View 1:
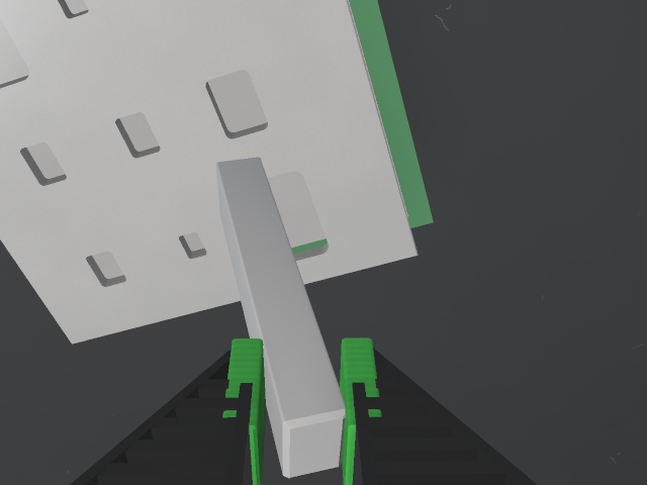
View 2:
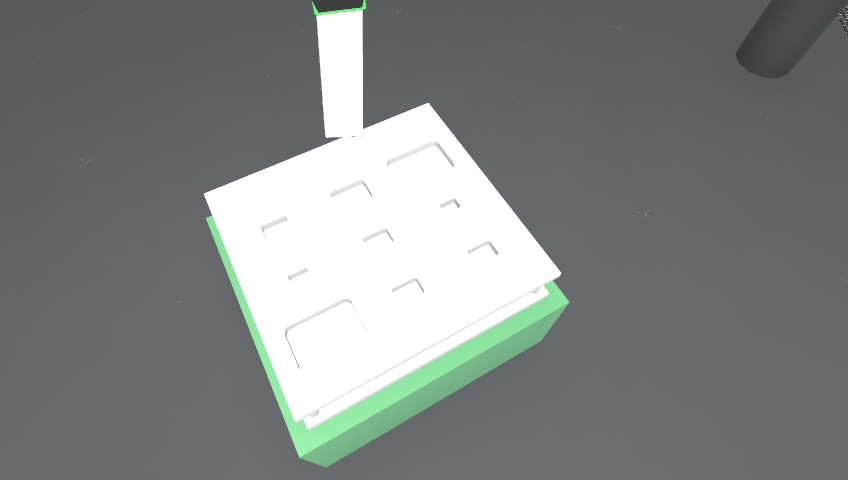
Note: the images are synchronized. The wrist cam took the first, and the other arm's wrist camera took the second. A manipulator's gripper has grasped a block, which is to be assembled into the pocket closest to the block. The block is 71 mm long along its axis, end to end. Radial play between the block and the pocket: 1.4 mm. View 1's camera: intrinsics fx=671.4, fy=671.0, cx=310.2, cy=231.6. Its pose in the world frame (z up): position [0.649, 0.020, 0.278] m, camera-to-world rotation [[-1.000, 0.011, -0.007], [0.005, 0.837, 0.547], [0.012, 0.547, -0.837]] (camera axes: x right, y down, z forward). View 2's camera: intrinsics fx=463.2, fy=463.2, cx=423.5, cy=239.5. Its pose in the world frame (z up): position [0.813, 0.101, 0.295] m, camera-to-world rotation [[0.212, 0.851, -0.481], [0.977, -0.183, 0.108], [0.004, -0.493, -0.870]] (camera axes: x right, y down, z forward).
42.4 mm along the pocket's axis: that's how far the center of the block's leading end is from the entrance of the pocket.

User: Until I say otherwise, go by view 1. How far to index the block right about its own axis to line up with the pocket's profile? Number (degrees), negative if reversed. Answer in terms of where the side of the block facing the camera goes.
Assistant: -17.7
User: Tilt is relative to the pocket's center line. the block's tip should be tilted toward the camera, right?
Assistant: no
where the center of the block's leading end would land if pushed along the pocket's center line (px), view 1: (250, 114)
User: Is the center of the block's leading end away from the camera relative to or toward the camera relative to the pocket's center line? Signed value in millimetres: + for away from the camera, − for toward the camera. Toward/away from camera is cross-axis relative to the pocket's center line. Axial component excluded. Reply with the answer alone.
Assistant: 1.8
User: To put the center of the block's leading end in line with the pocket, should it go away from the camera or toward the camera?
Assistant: toward
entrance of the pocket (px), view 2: (351, 194)
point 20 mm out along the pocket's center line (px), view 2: (345, 170)
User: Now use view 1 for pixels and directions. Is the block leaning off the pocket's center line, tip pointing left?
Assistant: yes
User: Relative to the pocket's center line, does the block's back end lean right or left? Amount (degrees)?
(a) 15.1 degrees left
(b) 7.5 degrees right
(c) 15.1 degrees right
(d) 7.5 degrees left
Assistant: c
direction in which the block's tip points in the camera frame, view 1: [-0.25, -0.64, 0.73]
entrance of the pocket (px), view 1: (237, 105)
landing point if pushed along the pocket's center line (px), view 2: (355, 188)
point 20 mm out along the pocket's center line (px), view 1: (231, 135)
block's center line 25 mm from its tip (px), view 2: (341, 78)
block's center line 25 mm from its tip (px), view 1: (259, 255)
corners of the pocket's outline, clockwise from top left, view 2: (329, 192), (362, 178), (373, 196), (339, 211)
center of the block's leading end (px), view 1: (239, 185)
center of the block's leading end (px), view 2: (343, 131)
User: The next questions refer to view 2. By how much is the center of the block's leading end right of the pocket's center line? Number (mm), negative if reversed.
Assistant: 2.8
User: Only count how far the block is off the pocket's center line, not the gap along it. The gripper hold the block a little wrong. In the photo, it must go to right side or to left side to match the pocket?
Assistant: Left side
